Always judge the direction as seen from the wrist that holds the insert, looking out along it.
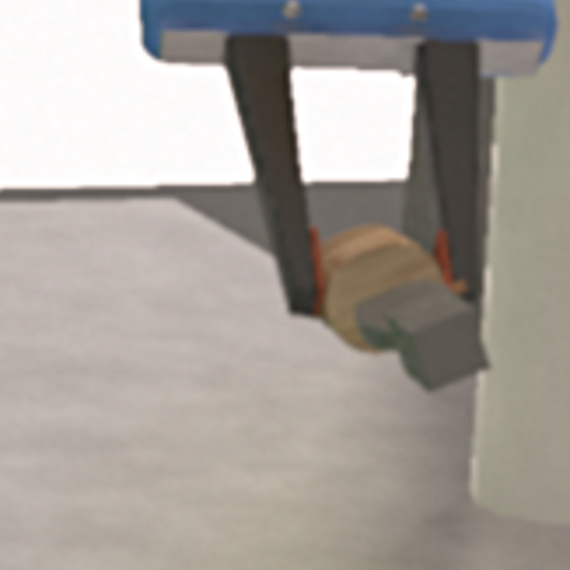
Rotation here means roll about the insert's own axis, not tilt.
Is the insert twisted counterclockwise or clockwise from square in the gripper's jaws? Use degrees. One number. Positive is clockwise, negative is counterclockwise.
22
